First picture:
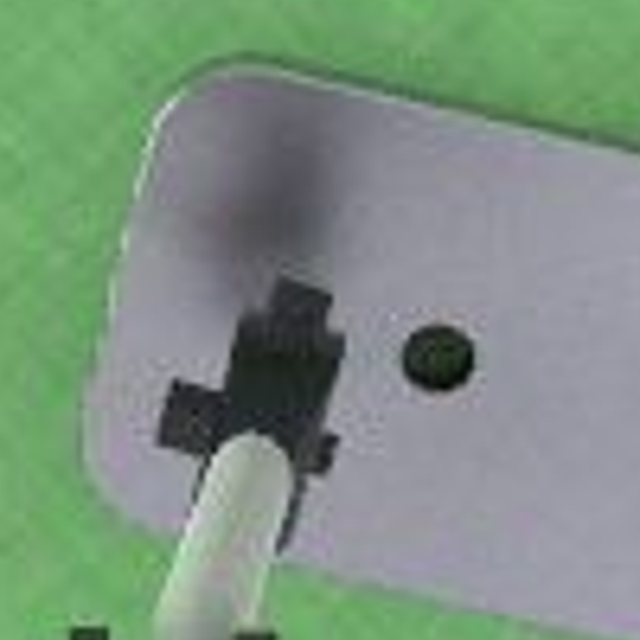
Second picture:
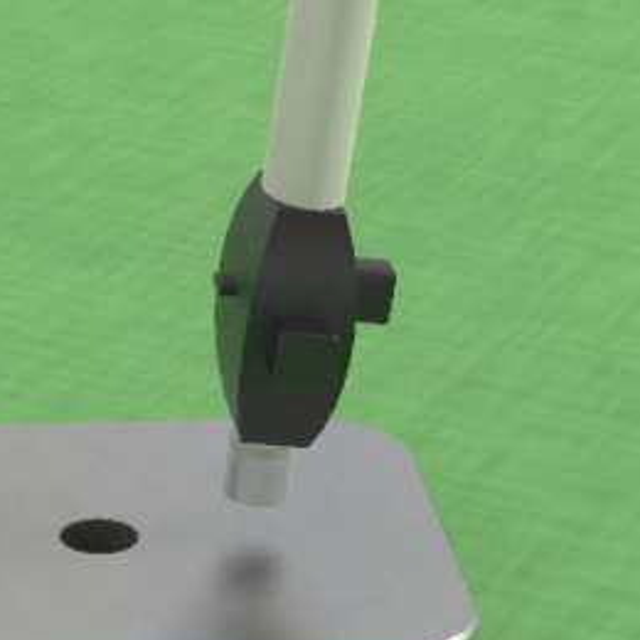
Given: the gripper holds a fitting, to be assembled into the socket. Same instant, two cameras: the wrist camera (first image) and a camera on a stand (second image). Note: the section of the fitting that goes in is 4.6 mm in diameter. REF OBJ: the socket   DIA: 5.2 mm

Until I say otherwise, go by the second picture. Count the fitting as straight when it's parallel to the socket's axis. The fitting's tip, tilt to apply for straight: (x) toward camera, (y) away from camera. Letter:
y
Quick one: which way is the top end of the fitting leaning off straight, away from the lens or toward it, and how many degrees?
Away from the lens, 3°
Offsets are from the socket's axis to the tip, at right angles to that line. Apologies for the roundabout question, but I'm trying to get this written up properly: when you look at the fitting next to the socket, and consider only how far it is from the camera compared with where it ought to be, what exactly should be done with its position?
Move it closer to the camera
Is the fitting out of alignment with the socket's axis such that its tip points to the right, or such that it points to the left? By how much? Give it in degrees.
7° left
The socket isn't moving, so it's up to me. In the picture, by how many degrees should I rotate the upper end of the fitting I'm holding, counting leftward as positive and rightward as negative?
7°
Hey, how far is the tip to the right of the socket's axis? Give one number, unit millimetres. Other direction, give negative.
10.5
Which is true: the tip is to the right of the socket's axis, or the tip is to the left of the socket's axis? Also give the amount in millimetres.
10.5 mm right
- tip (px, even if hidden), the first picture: (295, 343)
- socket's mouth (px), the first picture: (438, 359)
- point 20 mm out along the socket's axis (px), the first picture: (450, 488)
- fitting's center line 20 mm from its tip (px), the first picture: (252, 473)
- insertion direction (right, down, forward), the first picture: [0.07, -0.29, 0.95]
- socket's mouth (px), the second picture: (99, 536)
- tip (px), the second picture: (253, 494)
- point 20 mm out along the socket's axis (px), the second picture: (102, 261)
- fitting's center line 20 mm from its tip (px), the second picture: (299, 215)
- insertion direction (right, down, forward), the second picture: [-0.02, 0.88, 0.47]
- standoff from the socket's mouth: 2.8 mm
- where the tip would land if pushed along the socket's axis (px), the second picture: (252, 531)
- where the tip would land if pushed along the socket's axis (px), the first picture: (295, 327)
